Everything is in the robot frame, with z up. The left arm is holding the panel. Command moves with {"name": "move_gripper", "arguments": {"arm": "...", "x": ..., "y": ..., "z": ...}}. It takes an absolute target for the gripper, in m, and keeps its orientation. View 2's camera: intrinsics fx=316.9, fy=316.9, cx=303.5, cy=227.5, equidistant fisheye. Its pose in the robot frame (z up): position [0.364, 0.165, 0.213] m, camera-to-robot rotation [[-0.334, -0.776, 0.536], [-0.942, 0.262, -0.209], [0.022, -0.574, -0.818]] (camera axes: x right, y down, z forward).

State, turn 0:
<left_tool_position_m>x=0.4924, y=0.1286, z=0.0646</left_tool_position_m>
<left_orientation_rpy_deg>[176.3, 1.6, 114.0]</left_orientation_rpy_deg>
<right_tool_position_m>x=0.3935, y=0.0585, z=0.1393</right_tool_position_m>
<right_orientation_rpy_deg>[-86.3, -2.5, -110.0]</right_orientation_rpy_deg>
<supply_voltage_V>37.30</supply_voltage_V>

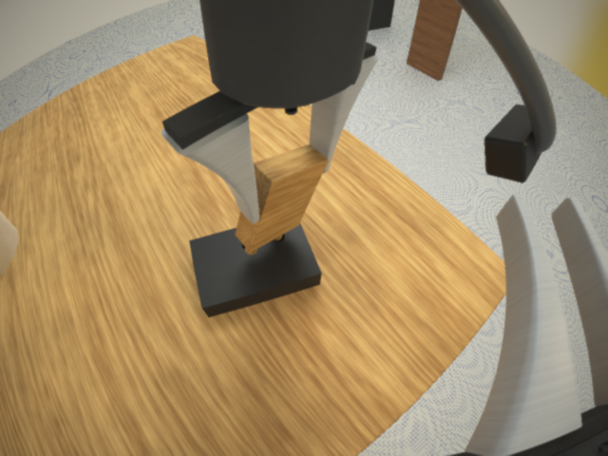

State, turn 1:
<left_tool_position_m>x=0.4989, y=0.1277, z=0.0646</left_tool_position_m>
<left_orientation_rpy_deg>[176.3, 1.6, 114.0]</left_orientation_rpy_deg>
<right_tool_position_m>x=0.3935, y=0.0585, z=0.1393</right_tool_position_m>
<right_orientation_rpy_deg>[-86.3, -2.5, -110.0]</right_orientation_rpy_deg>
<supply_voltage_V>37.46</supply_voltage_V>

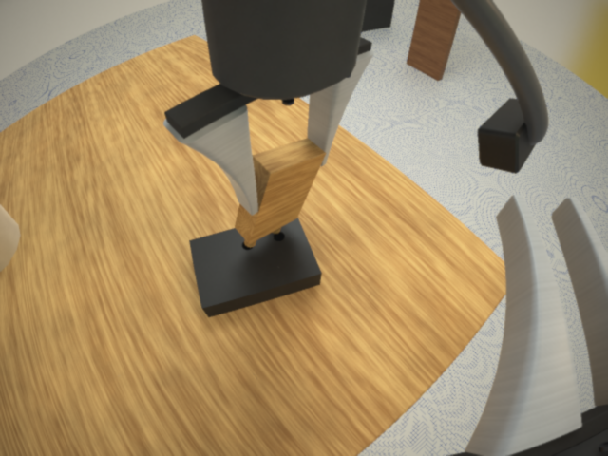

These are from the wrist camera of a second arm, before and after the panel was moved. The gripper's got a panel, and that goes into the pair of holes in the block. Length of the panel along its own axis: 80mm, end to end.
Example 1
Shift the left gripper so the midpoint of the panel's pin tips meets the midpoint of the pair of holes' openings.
{"name": "move_gripper", "arguments": {"arm": "left", "x": 0.4988, "y": 0.1275, "z": 0.0584}}

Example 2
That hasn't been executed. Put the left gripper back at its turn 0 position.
{"name": "move_gripper", "arguments": {"arm": "left", "x": 0.4924, "y": 0.1286, "z": 0.0646}}

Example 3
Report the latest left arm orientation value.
[176.3, 1.6, 114.0]

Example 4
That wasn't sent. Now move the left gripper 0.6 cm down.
{"name": "move_gripper", "arguments": {"arm": "left", "x": 0.4989, "y": 0.1277, "z": 0.0586}}
